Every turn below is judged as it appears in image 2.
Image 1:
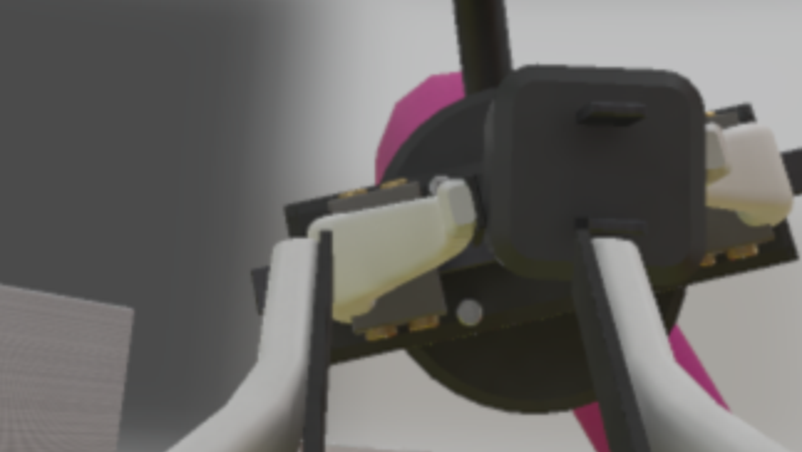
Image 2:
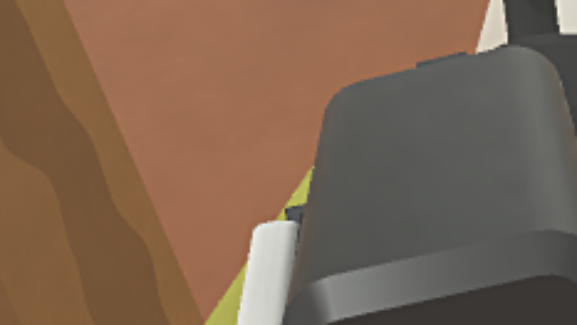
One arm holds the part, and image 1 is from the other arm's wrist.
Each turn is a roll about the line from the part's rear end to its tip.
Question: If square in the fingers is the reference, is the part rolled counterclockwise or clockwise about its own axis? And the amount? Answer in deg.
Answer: counterclockwise, 15 degrees
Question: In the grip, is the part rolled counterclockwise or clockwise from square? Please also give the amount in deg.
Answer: counterclockwise, 15 degrees
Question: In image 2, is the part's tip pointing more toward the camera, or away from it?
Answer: away
